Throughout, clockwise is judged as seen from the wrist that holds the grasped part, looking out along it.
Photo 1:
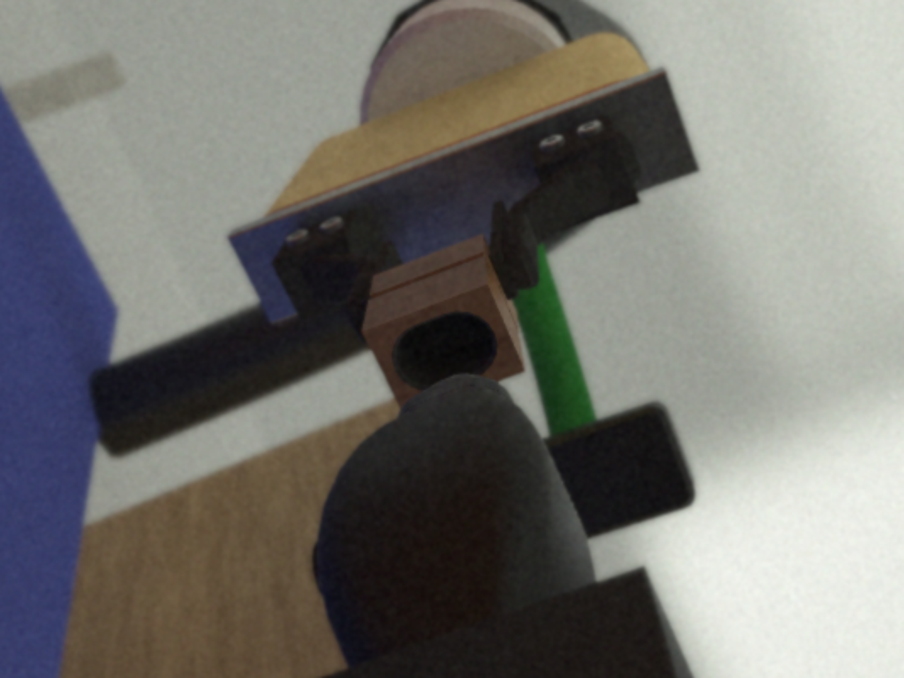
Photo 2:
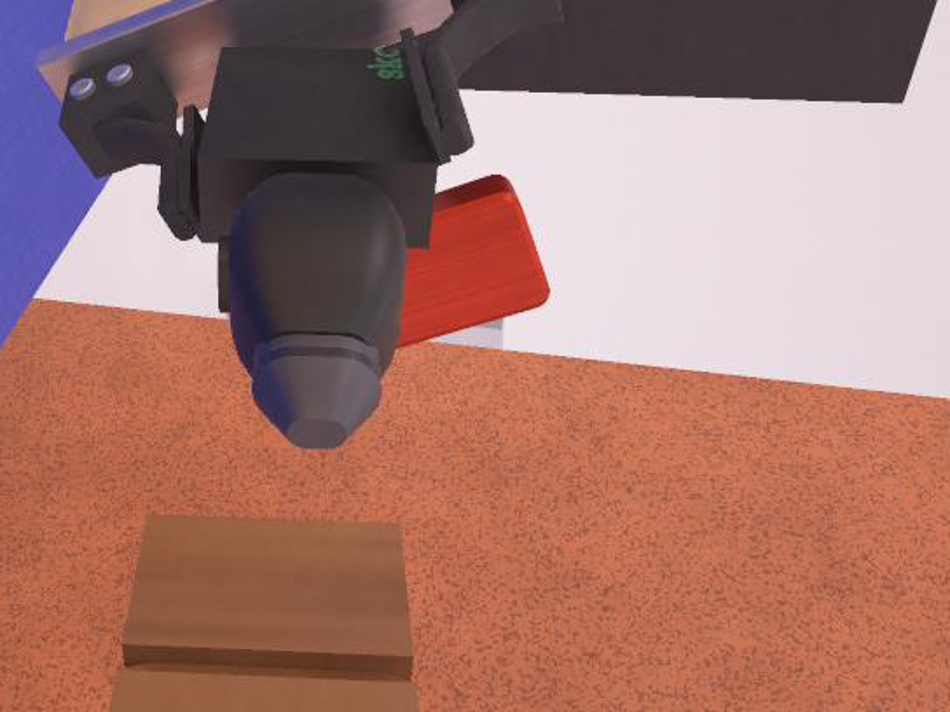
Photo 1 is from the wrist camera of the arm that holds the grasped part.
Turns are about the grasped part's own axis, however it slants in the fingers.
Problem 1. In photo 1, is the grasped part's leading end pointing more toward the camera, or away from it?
Away

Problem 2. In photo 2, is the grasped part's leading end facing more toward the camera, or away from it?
Toward

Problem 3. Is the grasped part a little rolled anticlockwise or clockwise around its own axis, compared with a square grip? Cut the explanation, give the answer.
Anticlockwise
